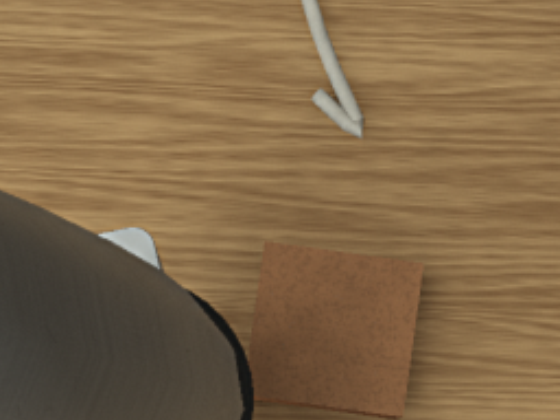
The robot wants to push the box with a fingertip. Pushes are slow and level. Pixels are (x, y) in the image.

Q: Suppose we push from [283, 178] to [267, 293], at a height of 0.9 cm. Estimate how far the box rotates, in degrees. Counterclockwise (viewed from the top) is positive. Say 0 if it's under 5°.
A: 30
